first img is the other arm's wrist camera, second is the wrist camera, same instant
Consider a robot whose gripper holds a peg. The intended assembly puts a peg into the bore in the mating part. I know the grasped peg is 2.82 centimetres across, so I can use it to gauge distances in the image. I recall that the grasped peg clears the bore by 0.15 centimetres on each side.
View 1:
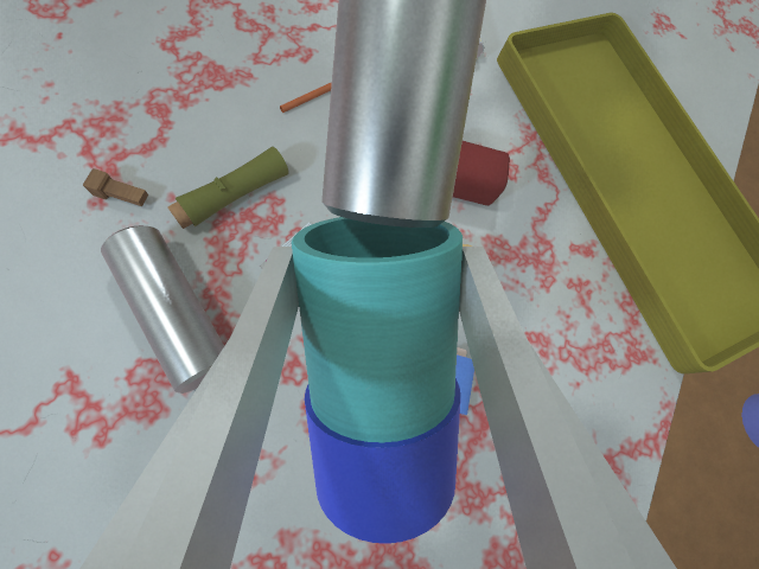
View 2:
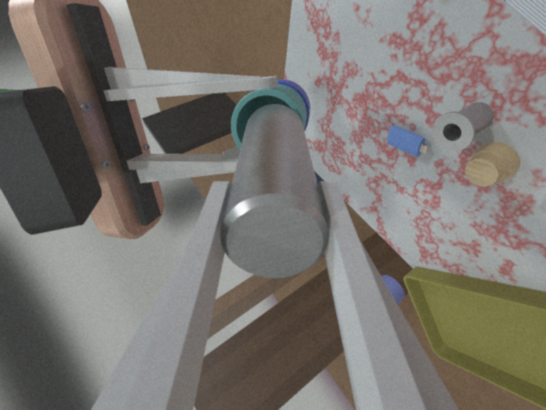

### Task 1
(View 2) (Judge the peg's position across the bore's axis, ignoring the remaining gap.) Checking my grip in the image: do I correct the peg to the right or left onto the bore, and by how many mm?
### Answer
Left, 4.2 mm
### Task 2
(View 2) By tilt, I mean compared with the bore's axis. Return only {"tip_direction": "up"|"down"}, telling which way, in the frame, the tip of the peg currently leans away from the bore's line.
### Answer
{"tip_direction": "up"}
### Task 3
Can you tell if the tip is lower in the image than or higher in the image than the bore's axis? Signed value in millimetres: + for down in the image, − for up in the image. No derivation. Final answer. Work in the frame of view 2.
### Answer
1.4
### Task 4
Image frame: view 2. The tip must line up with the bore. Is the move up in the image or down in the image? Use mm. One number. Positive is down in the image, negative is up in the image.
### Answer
-1.4
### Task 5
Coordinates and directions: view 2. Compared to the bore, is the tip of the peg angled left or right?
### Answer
Left.
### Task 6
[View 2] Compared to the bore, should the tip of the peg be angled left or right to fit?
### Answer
Right.
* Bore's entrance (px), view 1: (376, 233)
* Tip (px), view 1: (384, 216)
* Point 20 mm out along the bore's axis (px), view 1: (373, 135)
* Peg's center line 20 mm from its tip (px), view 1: (396, 121)
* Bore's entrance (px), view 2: (266, 128)
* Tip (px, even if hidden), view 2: (274, 132)
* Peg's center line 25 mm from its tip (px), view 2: (274, 153)
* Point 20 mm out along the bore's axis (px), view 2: (259, 137)
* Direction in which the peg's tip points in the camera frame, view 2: [0.01, -0.55, 0.84]
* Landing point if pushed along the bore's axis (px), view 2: (275, 131)
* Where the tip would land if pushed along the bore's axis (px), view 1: (384, 227)
